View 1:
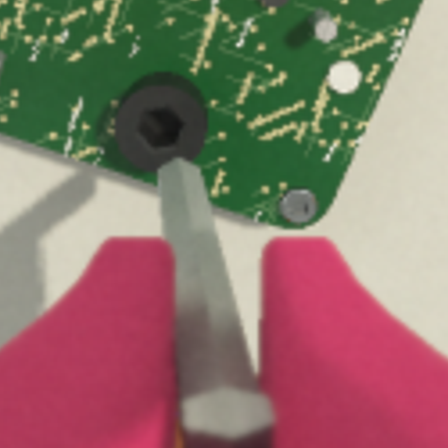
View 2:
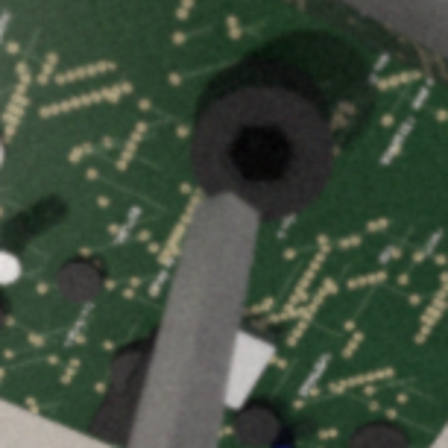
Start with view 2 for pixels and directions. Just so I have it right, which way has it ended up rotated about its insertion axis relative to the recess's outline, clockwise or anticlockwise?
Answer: Anticlockwise
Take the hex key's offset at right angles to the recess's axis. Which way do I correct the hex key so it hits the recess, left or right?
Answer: right
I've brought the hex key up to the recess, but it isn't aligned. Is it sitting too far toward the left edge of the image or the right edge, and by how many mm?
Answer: The left edge, 3 mm
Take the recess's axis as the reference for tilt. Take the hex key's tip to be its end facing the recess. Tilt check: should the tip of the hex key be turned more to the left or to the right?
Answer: left
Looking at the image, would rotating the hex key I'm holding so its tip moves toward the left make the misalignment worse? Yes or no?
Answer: No
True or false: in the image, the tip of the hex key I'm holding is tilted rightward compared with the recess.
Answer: True
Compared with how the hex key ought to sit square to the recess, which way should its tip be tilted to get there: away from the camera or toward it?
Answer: Away from the camera
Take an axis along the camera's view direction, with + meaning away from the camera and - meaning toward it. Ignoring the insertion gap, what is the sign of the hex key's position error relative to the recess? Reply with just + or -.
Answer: -
